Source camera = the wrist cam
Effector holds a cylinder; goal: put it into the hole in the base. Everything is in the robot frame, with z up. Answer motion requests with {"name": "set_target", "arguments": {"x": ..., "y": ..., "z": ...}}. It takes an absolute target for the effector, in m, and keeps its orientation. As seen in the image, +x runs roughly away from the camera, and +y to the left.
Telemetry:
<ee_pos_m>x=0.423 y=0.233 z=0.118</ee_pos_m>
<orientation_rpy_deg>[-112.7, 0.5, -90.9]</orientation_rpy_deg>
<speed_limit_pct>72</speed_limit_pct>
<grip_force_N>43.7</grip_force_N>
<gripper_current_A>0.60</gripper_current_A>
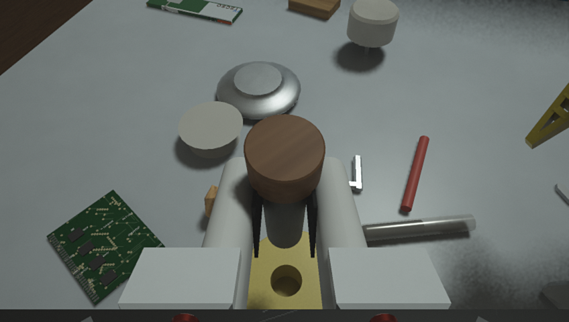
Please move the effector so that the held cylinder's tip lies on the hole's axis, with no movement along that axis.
{"name": "set_target", "arguments": {"x": 0.416, "y": 0.233, "z": 0.118}}
